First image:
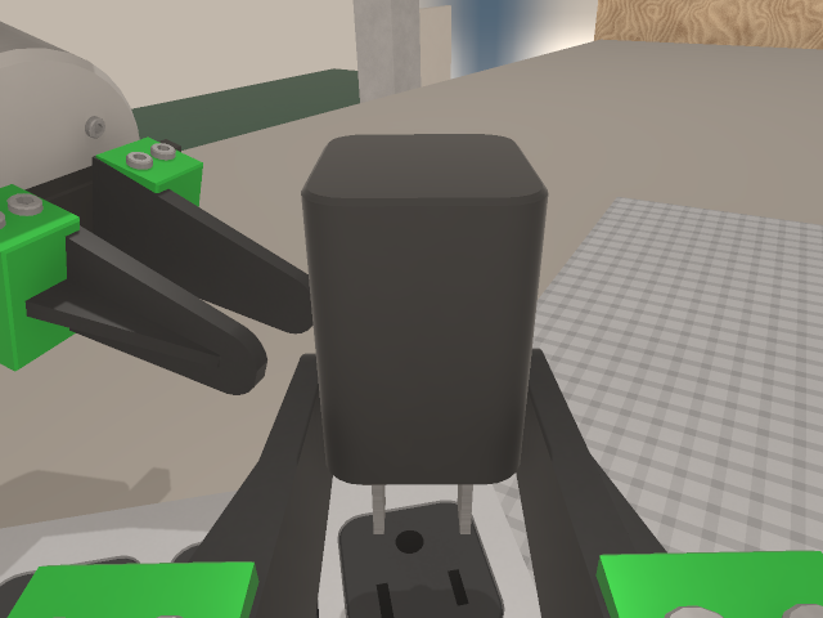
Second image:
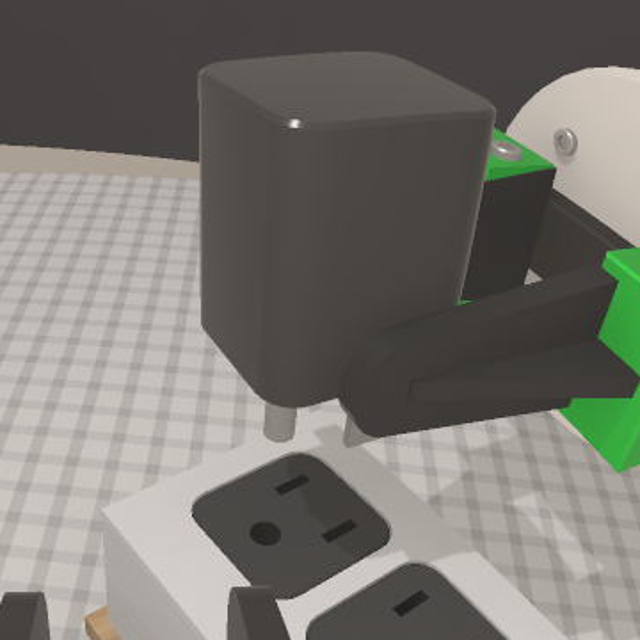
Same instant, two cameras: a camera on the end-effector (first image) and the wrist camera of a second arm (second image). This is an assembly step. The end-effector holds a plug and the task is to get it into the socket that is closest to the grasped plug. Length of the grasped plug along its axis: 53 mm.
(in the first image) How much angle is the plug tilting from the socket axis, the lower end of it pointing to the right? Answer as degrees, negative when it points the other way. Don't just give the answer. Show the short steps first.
Lower end at (421, 494)
50 mm back along its center line: (422, 187)
If it were straight, that would be at (412, 191)
The difference has a component of 10.7 px to the right
At about 8.37 px/mm, that's 10.7 / 8.37 = 1.3 mm
Its top leans asin(1.3 / 50) = 1° that way, so its lower end points to the left
So: -1
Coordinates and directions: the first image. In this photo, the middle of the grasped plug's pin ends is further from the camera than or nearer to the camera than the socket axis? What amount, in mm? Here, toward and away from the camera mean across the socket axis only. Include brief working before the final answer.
The first image: lower end at (421, 494), socket at (415, 568)
The second image: lower end at (312, 424), socket at (292, 519)
Let g be the gap along the axis, d the offset away from the first image's camera, and s the offset to the right in the first image
s ≈ 1.3 mm
In the first image it looks 10.8 mm out along the axis: 0.6 g + 0.8 d - 0.01 s = 10.8
In the second image it looks 14.8 mm out along the axis: 0.68 g - 0.45 d + 0.58 s = 14.8
Solving: g = 19.8 mm, d = -1.3 mm
So: Nearer, 1.3 mm
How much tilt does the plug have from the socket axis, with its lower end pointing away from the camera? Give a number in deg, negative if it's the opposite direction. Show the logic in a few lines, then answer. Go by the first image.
Lower end at (421, 494)
50 mm back along its center line: (422, 187)
If it were straight, that would be at (412, 191)
The difference has a component of 4.1 px further from the camera
At about 2.74 px/mm, that's 4.1 / 2.74 = 1.5 mm
Its top leans asin(1.5 / 50) = 2° that way, so its lower end points nearer to the camera
So: -2
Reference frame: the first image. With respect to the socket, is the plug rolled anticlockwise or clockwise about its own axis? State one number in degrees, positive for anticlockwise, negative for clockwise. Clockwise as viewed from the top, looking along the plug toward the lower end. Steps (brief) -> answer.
Across its lower end, its midline runs from (376, 494) to (465, 494)
Matched to the socket, that would run from (377, 500) to (464, 488)
So it's rolled about 11° clockwise
So: -11
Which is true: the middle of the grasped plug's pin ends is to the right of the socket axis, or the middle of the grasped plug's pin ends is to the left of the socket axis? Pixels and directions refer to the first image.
Right
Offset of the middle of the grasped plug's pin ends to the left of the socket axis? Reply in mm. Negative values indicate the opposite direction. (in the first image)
-1.3
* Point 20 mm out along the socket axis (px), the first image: (412, 487)
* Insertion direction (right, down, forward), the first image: [0.03, 0.87, 0.50]
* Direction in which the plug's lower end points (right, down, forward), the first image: [0.00, 0.88, 0.47]
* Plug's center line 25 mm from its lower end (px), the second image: (329, 283)
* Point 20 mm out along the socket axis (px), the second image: (309, 430)
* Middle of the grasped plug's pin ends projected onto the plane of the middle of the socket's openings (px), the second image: (295, 511)
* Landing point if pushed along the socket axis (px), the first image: (423, 574)
